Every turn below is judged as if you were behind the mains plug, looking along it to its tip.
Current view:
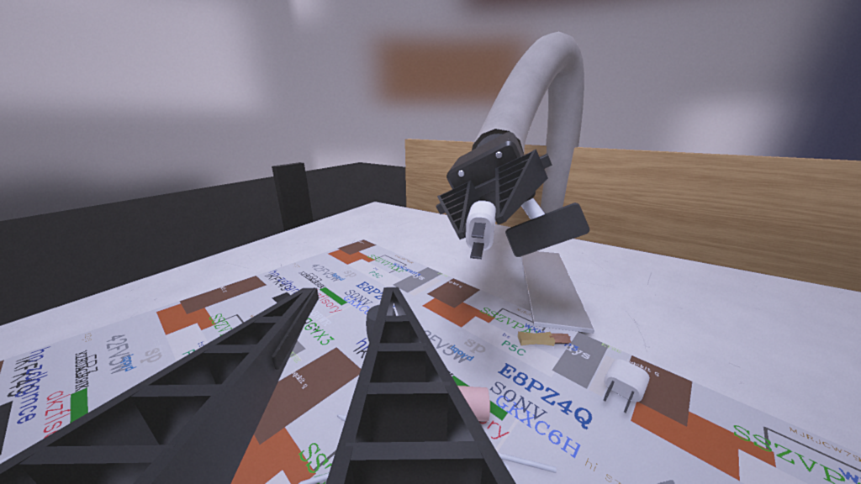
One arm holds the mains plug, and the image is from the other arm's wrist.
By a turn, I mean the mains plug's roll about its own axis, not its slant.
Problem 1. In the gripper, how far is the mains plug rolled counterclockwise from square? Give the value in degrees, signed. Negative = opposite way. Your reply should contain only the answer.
29
